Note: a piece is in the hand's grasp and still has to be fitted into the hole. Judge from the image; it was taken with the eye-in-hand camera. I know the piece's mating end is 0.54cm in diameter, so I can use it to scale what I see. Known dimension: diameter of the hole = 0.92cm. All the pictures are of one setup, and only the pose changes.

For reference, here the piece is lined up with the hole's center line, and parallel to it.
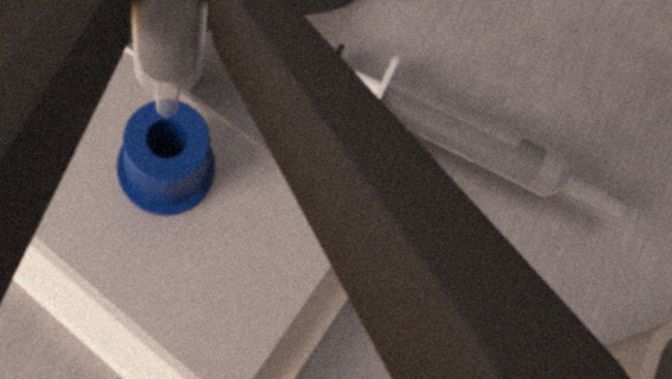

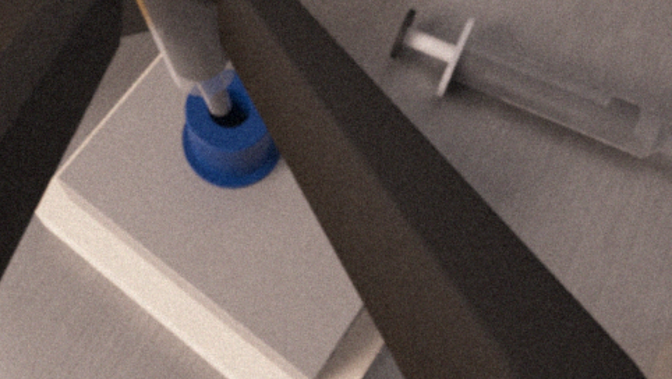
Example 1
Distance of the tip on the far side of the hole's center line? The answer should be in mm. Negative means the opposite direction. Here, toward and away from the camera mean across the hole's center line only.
-3.8

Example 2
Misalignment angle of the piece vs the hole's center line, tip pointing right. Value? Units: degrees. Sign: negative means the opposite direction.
6
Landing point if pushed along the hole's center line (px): (222, 125)

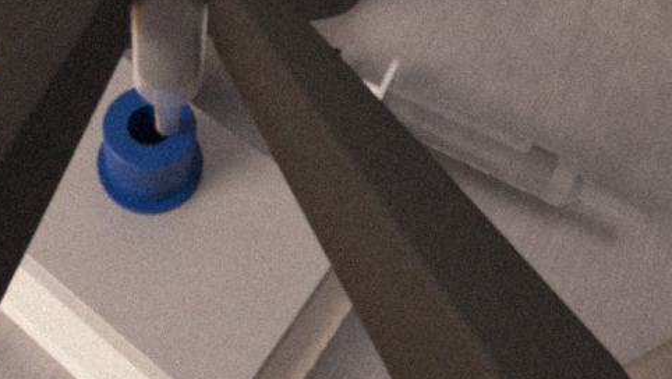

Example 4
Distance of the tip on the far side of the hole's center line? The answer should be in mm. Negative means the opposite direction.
-1.6

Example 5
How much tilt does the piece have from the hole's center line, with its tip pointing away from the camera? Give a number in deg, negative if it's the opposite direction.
0

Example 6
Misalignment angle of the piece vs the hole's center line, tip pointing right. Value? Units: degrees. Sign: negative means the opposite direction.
0
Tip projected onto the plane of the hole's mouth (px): (167, 132)

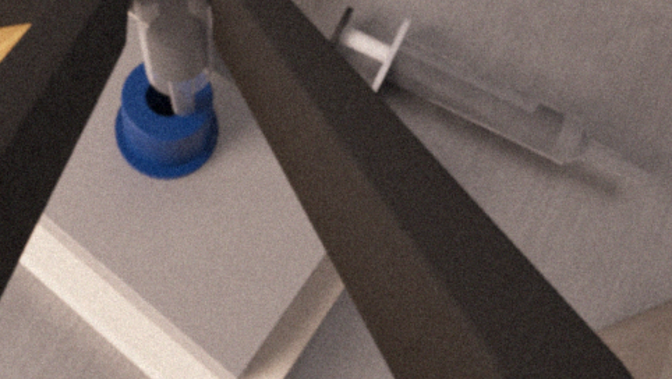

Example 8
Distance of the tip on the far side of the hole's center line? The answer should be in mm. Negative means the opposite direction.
-3.2

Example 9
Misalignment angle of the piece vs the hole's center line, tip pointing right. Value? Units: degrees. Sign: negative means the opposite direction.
4
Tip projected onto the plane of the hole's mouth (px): (183, 111)

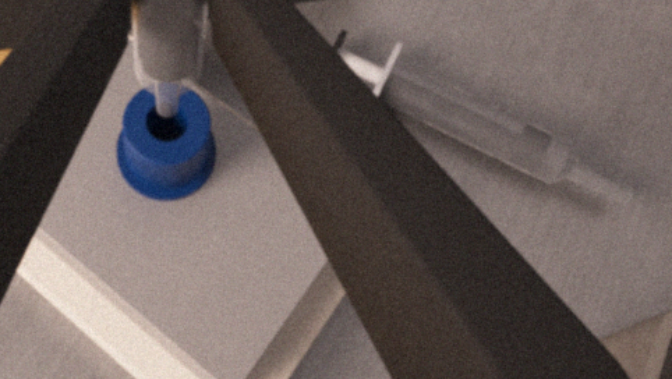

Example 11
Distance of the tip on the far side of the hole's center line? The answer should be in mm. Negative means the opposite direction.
-1.9

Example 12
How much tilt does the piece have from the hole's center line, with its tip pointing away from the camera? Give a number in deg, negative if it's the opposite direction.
0

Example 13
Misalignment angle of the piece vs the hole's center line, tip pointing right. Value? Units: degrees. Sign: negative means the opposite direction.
0
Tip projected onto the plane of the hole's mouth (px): (167, 129)

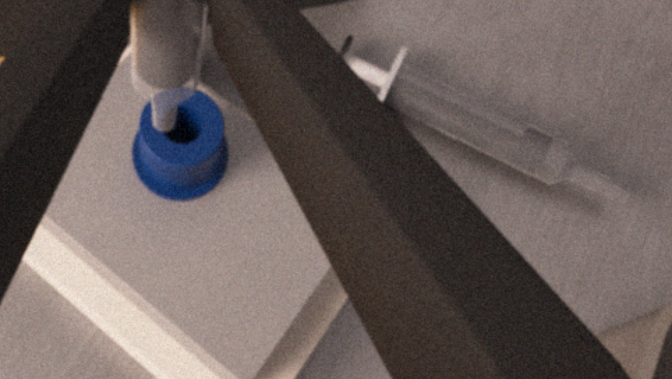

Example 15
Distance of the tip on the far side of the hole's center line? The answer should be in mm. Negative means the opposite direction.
-7.7

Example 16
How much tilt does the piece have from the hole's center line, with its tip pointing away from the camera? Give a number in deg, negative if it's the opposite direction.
-4

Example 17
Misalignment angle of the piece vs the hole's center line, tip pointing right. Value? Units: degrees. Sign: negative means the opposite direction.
-1
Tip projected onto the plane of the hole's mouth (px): (163, 156)

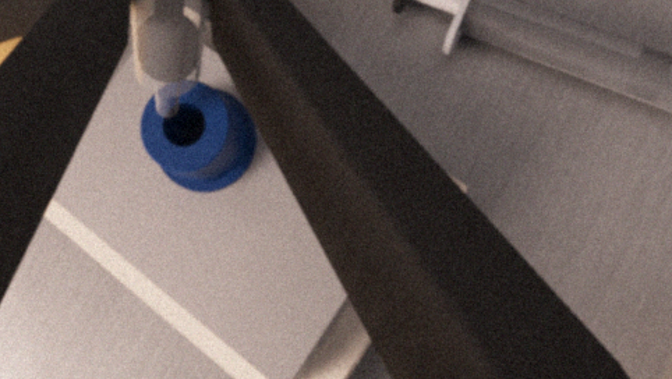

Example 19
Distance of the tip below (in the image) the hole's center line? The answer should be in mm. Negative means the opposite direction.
-2.8

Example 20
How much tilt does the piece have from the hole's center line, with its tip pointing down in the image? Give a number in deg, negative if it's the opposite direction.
12

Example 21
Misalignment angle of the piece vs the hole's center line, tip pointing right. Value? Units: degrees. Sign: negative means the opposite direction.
-17
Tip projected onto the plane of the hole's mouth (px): (173, 112)

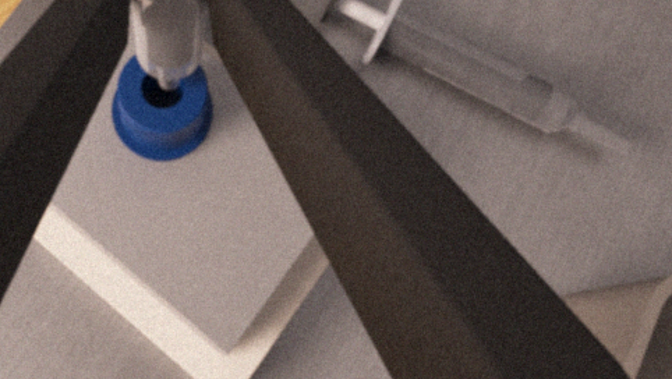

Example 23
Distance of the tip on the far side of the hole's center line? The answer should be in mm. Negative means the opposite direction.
0.5

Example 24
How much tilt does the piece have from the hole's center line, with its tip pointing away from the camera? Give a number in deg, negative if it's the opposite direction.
0

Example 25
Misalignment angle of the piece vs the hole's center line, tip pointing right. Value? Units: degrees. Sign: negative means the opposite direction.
1
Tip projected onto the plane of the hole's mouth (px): (169, 85)
